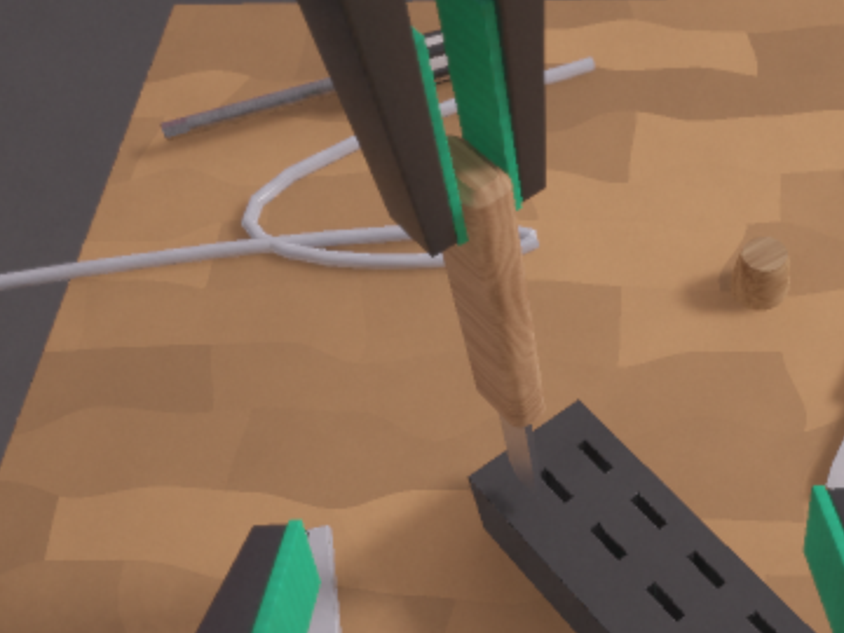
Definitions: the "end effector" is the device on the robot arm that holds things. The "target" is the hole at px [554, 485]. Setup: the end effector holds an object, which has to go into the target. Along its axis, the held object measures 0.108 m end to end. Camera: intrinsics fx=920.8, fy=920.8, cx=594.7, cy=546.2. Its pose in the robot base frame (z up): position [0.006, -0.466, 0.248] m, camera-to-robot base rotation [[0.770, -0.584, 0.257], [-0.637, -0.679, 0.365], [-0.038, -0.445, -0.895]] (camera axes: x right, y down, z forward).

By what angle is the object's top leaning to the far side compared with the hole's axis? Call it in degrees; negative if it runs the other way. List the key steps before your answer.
Bottom at (528, 486)
50 mm back along its center line: (505, 373)
If it were straight, that would be at (505, 373)
The difference has a component of 0.0 px to the far side
At about 3.61 px/mm, that's 0.0 / 3.61 = 0.0 mm
Its top leans asin(0.0 / 50) = 0° that way
Final answer: 0
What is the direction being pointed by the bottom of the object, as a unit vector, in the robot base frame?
[0.00, 0.00, -1.00]
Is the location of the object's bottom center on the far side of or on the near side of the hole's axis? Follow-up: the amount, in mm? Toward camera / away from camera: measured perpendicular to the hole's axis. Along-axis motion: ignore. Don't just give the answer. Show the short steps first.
Bottom at (528, 486), hole at (554, 485)
Gap along the axis ≈ 5.4 mm
Pushed straight in, it lands at (530, 496)
Its miss has a component of 6.5 px to the near side
Scale that way ≈ 3.12 px/mm
Offset = 6.5 / 3.12 = 2.1 mm
Final answer: 2.1 mm to the near side
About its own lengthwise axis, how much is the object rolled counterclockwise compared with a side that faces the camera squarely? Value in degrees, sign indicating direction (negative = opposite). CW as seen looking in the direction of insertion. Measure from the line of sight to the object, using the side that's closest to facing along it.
29
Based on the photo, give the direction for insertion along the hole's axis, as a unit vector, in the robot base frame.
[0.00, 0.00, -1.00]
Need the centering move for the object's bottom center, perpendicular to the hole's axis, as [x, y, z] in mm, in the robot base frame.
[7.3, -1.7, 0.0]
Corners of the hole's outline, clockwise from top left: (537, 473), (545, 468), (572, 496), (564, 502)
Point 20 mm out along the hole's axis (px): (548, 446)
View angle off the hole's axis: 31°
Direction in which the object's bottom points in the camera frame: [0.04, 0.44, 0.89]
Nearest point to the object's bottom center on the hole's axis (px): (553, 475)
